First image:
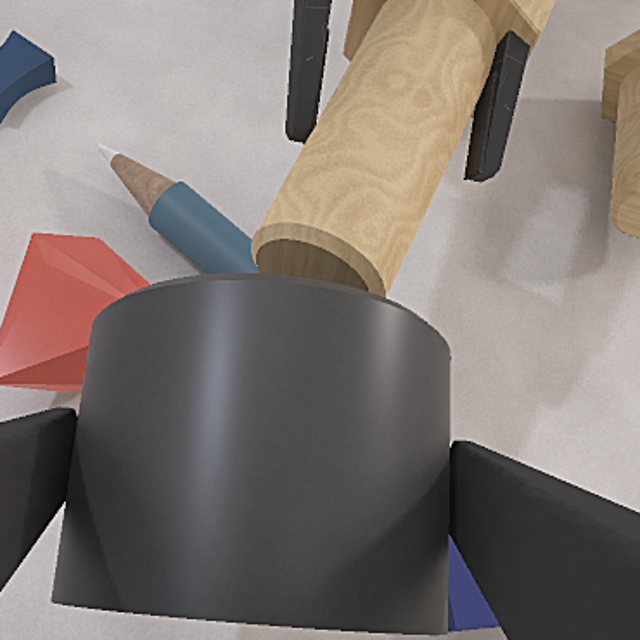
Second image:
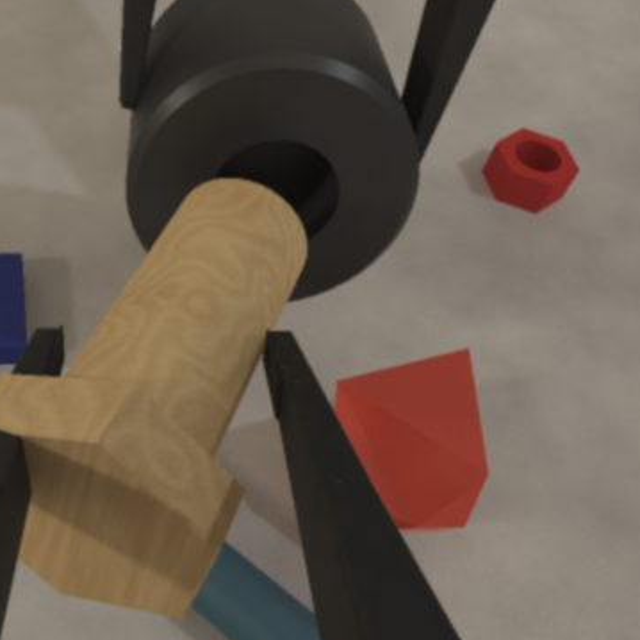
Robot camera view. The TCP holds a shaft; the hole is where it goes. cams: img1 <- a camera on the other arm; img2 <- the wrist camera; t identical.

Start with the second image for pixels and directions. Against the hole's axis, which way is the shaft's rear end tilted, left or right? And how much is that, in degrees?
21° left

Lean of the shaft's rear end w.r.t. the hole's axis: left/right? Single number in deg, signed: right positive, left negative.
-21

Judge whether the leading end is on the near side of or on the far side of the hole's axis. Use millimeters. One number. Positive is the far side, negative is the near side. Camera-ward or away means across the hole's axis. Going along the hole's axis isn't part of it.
-1.9

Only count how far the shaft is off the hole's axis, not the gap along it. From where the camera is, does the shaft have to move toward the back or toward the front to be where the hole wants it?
back
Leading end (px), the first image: (312, 282)
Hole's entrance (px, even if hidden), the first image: (268, 345)
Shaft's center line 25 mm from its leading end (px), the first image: (362, 183)
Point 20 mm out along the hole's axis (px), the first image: (276, 245)
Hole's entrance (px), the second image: (274, 198)
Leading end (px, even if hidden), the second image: (243, 233)
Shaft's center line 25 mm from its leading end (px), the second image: (201, 308)
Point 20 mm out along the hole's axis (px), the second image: (282, 254)
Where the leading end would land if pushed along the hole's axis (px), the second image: (240, 195)
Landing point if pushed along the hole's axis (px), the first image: (307, 350)
